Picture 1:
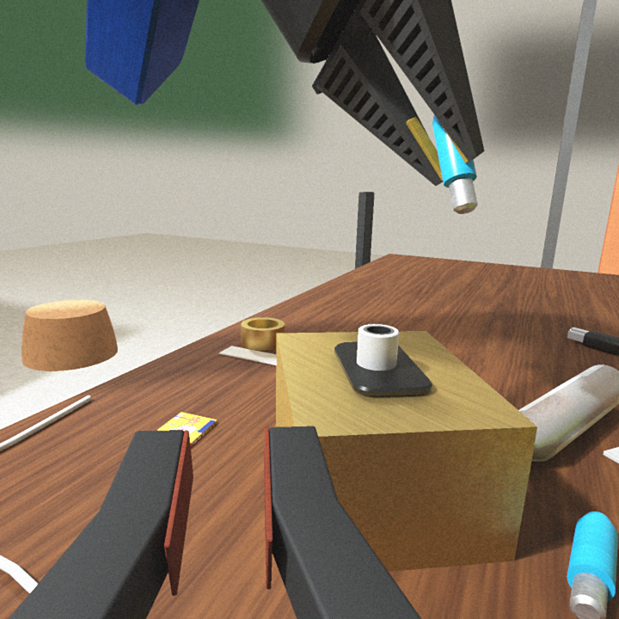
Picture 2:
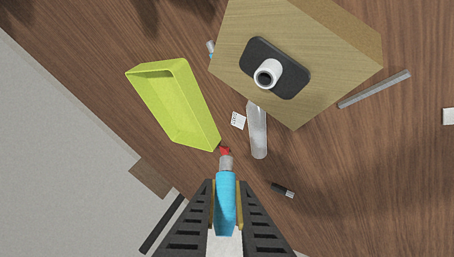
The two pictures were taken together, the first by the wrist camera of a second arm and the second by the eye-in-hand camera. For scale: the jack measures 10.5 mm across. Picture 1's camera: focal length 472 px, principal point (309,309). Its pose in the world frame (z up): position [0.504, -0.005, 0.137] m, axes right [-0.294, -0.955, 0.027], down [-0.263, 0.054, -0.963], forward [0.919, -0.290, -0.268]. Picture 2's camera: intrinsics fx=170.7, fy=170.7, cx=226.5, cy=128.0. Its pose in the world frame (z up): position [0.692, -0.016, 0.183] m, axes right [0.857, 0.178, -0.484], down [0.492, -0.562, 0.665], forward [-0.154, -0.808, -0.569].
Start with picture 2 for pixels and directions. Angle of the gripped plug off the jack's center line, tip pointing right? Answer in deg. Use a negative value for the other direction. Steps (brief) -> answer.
Tip at (226,156)
50 mm back along its center line: (223,235)
If it were straight, that would be at (184,222)
The difference has a component of 40.0 px right
At about 1.75 px/mm, that's 40.0 / 1.75 = 22.9 mm
Its rear end leans asin(22.9 / 50) = 27° that way, so its tip points left
So: -27
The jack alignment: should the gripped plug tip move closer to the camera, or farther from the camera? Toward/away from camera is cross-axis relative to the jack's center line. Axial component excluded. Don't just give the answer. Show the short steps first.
Picture 2: tip at (226,156), jack at (264,79)
Picture 1: tip at (466,210), jack at (378,330)
Let g be the gap along the axis, d the offset away from picture 2's camera, and s the offset to the right in picture 2
s ≈ 8.7 mm
In picture 2 it looks 59.8 mm out along the axis: 0.58 g + 0.81 d - 0.05 s = 59.8
In picture 1 it looks 53.8 mm out along the axis: 0.95 g + 0.1 d + 0.28 s = 53.8
Solving: g = 50.0 mm, d = 38.6 mm
So: Closer
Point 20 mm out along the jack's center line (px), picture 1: (381,284)
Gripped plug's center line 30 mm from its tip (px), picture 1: (453,147)
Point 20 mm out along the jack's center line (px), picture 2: (253,94)
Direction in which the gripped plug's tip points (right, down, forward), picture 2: [0.03, -0.81, 0.59]
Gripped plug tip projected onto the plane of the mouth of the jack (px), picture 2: (253,115)
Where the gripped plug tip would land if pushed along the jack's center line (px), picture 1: (453,321)
